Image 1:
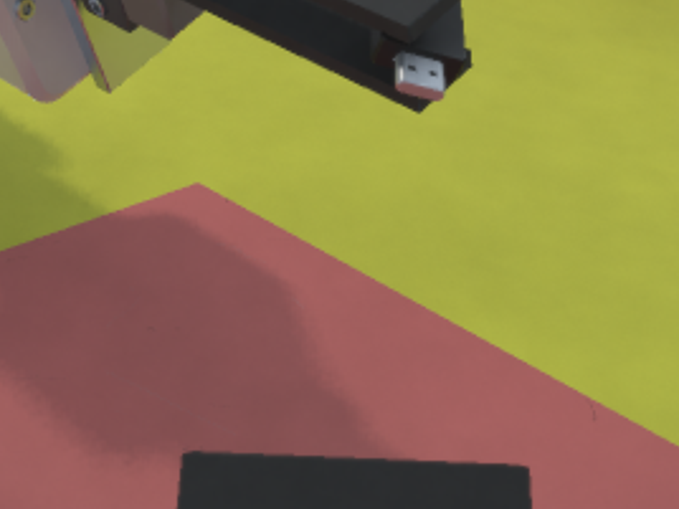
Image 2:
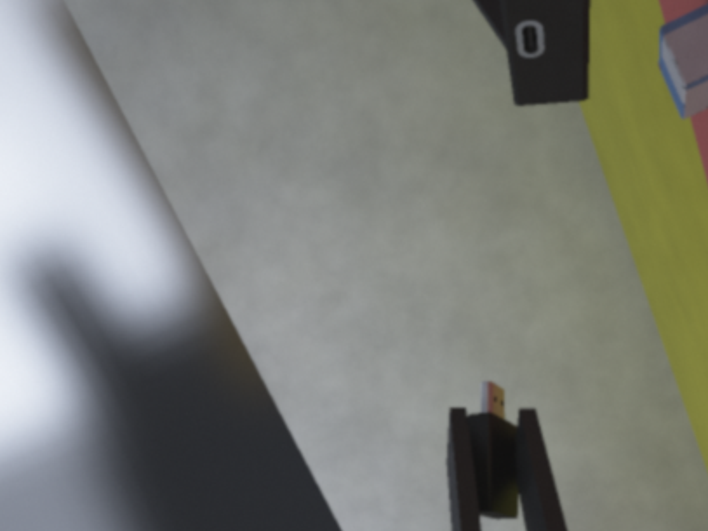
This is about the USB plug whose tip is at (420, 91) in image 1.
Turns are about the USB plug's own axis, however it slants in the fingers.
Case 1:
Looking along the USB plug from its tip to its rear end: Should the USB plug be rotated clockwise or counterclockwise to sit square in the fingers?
Counterclockwise

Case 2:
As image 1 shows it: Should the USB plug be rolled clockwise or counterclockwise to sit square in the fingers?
Counterclockwise

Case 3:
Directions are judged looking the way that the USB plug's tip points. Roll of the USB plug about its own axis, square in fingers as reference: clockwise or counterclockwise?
Counterclockwise

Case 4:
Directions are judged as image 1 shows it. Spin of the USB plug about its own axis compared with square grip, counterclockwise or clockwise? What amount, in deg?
29.2° clockwise
